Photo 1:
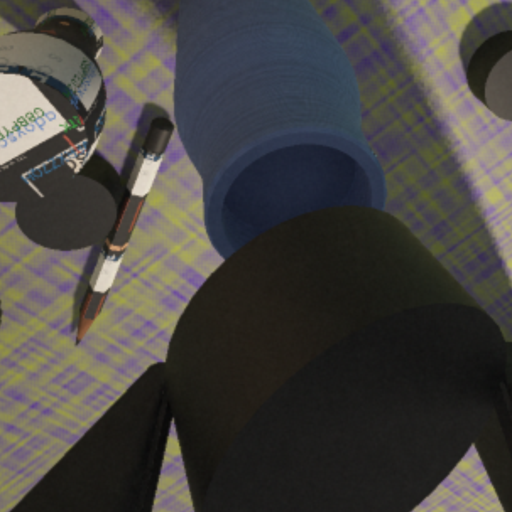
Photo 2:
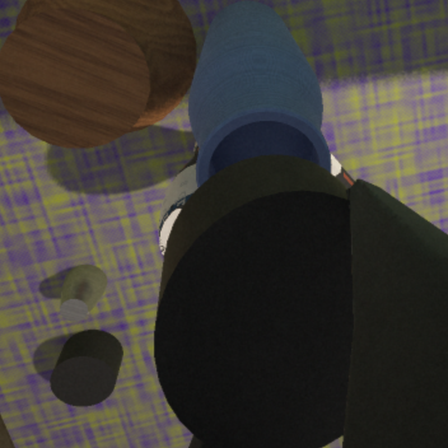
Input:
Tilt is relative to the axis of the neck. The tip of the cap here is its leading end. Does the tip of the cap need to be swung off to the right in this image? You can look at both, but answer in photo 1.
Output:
Yes.
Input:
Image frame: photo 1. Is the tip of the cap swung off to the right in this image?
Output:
No.
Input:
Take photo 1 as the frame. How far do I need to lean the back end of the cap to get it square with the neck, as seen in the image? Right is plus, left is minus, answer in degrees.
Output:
-13°
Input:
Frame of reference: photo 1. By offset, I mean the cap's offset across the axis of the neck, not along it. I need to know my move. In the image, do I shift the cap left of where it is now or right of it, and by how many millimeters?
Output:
Right of it, 3 mm
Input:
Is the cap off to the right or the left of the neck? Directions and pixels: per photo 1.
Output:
It's off to the left.
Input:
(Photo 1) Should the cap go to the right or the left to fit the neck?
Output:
It should go to the right.
